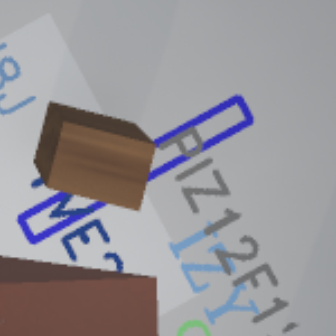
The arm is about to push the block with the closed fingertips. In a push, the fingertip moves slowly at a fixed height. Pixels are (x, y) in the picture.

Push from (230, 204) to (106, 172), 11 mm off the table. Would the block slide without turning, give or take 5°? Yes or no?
No
